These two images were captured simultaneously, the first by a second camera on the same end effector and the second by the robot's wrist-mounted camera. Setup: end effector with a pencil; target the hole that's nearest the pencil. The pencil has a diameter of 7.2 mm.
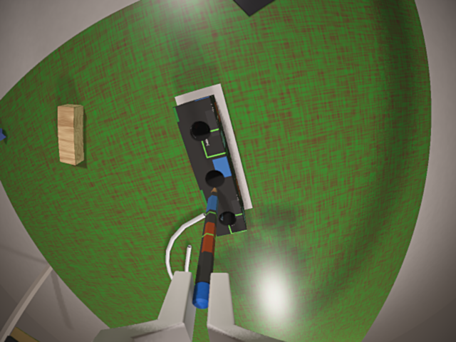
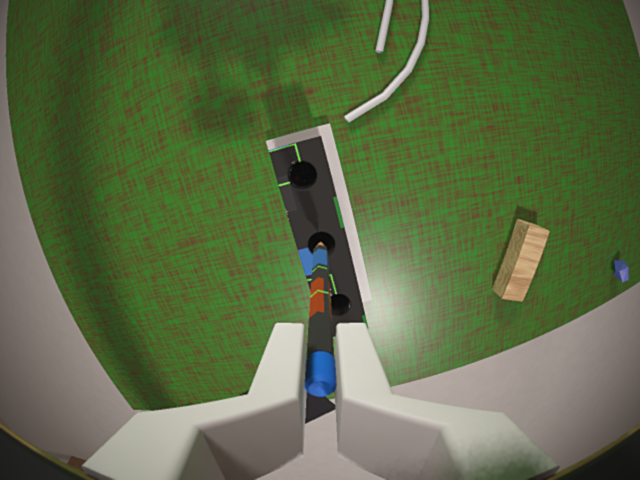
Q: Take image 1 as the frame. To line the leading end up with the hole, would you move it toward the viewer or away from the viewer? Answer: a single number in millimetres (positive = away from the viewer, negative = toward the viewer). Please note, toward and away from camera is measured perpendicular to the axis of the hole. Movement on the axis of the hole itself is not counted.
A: -3.7

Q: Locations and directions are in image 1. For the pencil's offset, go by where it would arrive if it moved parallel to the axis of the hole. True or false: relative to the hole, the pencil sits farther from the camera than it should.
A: True

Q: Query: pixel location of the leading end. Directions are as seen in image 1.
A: (215, 187)

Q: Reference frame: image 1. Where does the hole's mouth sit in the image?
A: (214, 179)

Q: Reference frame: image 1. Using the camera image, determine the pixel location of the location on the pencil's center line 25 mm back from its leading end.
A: (212, 204)

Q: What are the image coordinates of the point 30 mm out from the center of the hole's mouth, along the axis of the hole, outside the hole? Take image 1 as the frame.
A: (212, 197)

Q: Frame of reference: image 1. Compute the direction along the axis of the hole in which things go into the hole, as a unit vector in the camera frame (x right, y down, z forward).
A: [0.00, -0.38, 0.93]

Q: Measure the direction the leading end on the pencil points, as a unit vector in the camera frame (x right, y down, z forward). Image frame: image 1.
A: [0.00, -0.38, 0.93]

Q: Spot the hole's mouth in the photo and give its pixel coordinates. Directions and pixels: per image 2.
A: (321, 245)

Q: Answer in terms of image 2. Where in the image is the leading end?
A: (320, 242)

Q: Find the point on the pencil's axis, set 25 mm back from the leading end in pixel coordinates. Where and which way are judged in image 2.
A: (320, 260)

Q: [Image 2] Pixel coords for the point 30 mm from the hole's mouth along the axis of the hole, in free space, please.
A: (321, 266)

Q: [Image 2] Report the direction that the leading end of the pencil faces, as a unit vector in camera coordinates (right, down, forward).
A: [0.00, -0.31, 0.95]

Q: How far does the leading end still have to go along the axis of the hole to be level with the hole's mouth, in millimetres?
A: 6.7 mm

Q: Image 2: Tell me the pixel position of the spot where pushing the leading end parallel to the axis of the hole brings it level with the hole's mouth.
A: (320, 238)

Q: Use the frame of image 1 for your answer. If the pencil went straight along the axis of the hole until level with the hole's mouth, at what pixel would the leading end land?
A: (215, 183)

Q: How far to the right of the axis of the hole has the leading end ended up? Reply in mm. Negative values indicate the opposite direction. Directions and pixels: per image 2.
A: -0.5
